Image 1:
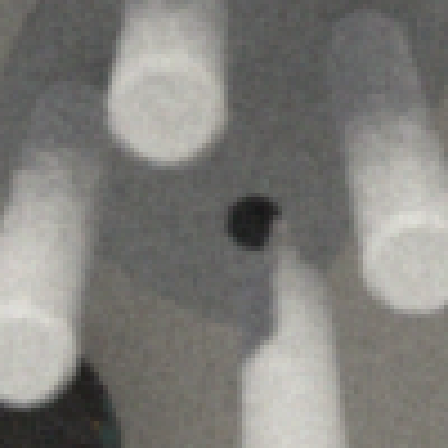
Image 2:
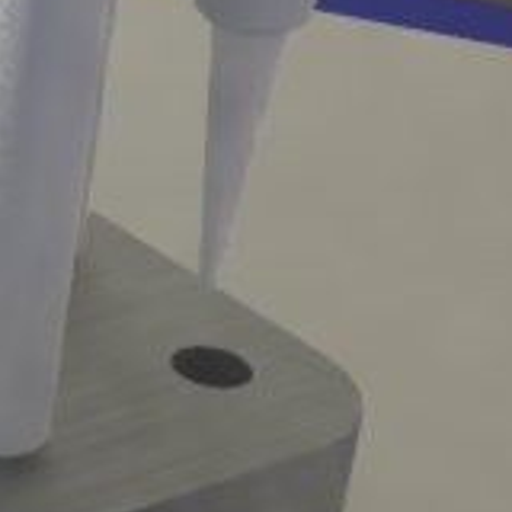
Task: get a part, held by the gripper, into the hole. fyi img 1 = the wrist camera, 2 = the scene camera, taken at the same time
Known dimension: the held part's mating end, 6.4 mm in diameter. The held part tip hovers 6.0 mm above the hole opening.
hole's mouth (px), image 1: x=254, y=223
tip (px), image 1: x=278, y=221
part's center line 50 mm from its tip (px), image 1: x=290, y=385
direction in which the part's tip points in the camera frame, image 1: [-0.04, -0.47, 0.88]
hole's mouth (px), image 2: x=211, y=366
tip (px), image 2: x=205, y=288
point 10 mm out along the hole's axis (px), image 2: x=228, y=267
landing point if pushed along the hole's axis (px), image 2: x=196, y=346
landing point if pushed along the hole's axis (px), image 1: x=277, y=206
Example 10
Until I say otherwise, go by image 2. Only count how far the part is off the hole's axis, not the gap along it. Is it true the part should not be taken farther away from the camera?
Yes
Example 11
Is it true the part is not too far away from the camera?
No
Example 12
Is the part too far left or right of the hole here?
left
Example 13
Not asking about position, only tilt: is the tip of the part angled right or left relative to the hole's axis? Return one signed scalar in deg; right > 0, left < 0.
0
